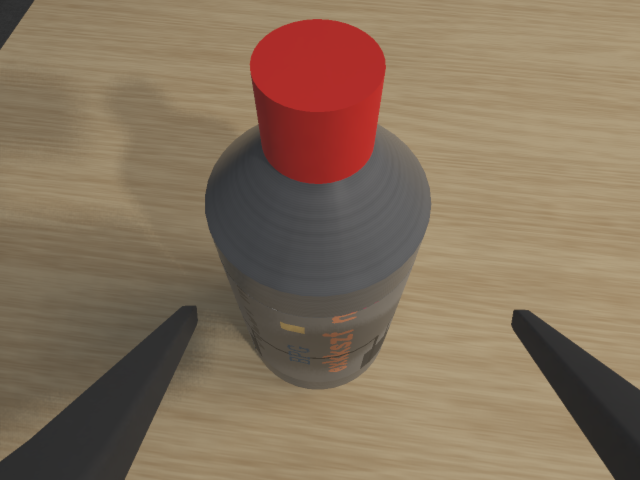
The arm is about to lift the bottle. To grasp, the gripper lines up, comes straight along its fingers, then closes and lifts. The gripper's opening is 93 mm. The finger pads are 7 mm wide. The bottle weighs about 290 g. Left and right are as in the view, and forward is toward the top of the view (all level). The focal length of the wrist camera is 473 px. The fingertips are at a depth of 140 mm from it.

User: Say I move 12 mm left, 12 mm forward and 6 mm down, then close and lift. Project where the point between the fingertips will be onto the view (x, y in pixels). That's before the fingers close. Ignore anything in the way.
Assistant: [313, 286]

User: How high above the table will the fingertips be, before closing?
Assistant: 80 mm

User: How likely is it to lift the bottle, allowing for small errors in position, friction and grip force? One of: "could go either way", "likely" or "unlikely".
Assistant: could go either way
